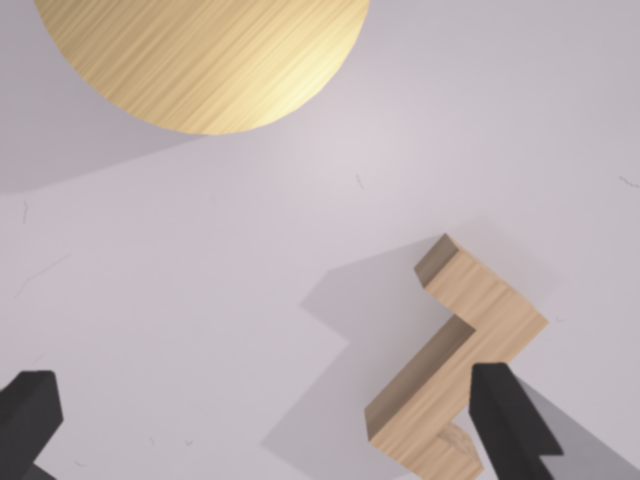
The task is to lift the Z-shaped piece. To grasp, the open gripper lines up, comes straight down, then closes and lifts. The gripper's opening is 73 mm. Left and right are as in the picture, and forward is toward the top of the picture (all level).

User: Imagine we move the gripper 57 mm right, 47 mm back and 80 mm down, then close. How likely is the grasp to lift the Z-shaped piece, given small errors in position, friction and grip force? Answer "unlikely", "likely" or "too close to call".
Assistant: likely
